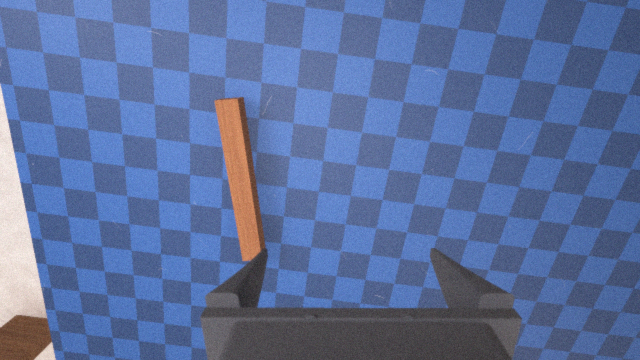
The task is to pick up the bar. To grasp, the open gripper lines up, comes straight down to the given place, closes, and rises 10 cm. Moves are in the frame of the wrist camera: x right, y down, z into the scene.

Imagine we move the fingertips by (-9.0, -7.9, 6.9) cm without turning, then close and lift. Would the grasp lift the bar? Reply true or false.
true

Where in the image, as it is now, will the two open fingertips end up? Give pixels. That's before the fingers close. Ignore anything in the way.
(165, 129) and (279, 127)

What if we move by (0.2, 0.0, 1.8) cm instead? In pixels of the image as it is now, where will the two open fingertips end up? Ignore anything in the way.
(275, 245) and (422, 245)

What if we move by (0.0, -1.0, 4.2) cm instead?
(277, 223) and (408, 223)

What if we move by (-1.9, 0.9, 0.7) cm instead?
(236, 266) and (391, 266)

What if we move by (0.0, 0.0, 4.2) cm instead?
(277, 238) and (408, 238)

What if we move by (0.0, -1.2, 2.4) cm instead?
(274, 224) and (416, 223)

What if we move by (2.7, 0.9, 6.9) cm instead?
(317, 242) and (433, 242)

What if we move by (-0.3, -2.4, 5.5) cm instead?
(276, 201) and (398, 200)
